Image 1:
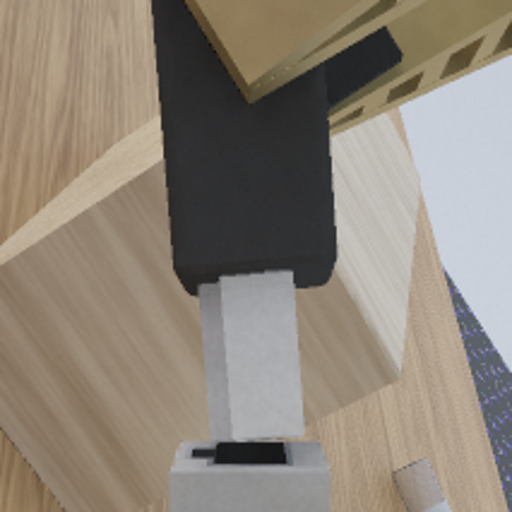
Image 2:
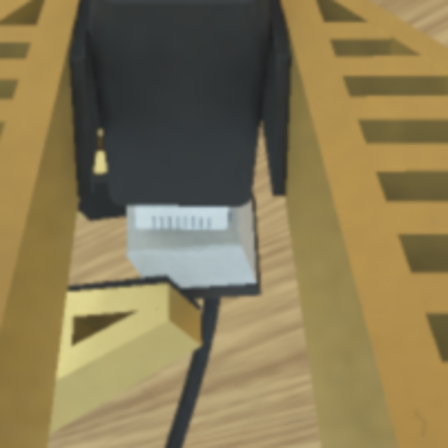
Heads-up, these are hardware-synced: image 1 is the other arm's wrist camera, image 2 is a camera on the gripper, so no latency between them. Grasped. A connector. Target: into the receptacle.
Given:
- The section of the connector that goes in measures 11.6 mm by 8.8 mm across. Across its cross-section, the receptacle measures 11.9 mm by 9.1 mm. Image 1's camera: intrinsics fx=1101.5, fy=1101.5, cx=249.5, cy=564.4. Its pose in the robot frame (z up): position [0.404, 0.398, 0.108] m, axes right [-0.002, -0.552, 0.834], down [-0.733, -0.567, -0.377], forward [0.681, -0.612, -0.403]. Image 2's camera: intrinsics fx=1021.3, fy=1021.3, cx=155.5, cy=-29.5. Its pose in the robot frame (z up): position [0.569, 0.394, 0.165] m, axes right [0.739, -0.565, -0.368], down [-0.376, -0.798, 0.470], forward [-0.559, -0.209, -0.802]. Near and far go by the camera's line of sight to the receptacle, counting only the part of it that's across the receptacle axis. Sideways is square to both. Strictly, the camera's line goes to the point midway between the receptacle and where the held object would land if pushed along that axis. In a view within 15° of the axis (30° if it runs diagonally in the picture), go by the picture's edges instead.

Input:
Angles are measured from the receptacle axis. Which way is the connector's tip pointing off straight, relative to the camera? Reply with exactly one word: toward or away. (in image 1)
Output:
toward
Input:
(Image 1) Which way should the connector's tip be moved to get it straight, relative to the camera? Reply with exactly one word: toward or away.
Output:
away
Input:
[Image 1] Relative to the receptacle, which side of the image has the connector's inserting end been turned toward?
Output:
Right
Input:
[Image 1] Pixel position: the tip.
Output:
(269, 439)
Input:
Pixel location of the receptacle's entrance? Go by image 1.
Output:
(249, 453)
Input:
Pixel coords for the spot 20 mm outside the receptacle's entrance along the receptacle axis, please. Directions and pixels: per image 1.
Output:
(249, 237)
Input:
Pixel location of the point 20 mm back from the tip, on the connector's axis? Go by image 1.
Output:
(253, 227)
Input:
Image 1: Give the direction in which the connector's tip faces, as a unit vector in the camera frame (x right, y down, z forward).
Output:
[0.08, 0.99, 0.11]
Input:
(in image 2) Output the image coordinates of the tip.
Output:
(181, 206)
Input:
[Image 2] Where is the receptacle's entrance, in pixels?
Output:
(182, 196)
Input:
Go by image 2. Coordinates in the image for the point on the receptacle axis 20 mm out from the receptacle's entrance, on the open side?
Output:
(152, 135)
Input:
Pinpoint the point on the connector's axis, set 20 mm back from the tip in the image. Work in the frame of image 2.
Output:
(180, 131)
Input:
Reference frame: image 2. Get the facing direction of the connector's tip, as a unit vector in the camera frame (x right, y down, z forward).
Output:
[0.02, 0.62, 0.79]
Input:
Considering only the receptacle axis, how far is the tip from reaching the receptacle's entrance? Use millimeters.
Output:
1.4 mm
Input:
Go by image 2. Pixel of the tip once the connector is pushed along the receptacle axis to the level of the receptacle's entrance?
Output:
(183, 209)
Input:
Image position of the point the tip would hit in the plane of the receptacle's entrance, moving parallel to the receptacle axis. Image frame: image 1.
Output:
(269, 452)
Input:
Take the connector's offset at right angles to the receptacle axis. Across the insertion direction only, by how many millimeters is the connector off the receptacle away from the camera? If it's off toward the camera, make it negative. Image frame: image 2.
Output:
-1.7 mm
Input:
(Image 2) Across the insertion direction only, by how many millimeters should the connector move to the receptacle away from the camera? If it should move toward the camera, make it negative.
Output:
+1.7 mm
